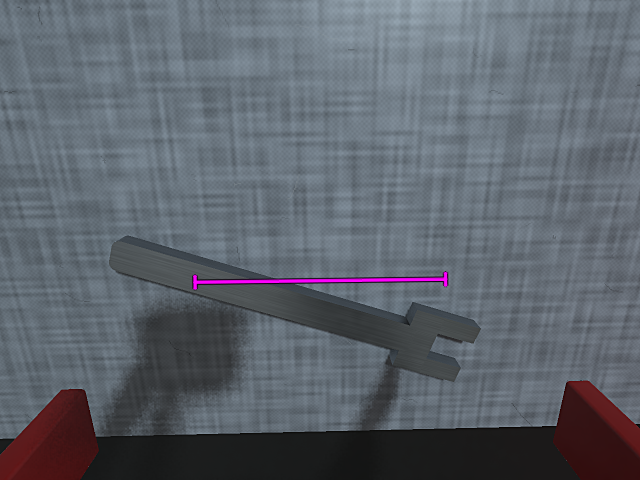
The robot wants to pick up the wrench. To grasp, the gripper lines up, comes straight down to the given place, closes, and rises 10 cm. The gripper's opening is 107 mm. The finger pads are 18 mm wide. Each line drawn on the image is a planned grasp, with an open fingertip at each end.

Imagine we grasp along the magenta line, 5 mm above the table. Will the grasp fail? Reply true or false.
true
